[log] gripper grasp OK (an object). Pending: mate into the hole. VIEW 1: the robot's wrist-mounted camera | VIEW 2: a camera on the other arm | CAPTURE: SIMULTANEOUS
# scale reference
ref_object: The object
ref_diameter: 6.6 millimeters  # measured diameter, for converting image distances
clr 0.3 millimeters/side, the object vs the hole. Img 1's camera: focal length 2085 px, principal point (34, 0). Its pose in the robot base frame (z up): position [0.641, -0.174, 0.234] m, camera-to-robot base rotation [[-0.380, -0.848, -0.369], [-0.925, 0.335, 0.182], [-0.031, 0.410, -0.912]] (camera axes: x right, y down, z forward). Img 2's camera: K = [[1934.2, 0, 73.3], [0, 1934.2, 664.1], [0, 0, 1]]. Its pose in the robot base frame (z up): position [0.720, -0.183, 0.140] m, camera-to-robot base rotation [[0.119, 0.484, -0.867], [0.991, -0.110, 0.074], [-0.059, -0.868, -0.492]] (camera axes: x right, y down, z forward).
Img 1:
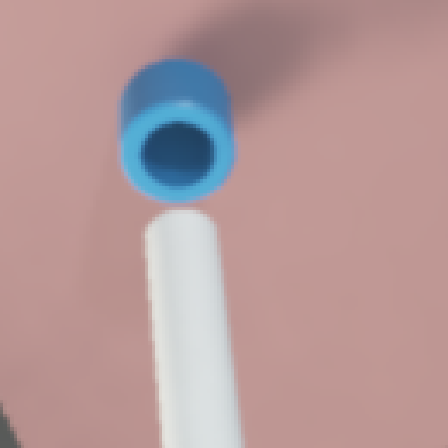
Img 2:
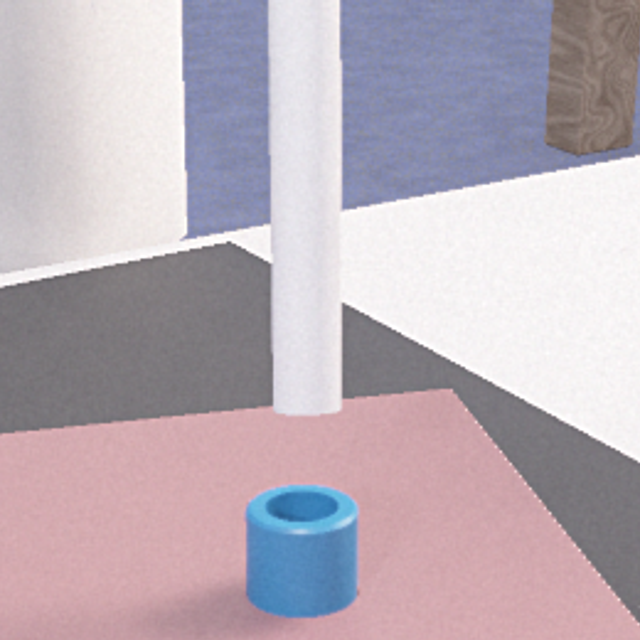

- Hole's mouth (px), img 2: (301, 506)

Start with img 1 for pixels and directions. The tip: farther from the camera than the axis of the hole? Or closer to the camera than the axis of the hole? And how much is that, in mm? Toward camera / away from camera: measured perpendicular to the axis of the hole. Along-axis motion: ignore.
Farther, 3.8 mm
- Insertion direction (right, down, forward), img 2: [0.06, 0.87, 0.49]
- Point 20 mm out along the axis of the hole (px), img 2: (301, 312)
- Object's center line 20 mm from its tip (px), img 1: (198, 400)
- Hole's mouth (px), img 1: (178, 154)

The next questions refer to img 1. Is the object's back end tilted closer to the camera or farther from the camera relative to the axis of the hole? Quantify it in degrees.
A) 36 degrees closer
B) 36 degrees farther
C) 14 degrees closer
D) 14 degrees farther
D

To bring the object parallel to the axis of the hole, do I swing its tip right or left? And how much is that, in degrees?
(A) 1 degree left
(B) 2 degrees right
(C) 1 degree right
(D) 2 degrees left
B
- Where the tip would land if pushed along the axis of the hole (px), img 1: (178, 189)
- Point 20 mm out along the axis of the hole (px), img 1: (185, 264)
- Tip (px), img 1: (181, 235)
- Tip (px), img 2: (307, 409)
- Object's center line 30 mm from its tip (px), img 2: (304, 91)
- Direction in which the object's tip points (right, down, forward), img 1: [-0.02, -0.61, 0.79]
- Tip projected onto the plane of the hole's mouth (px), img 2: (307, 490)
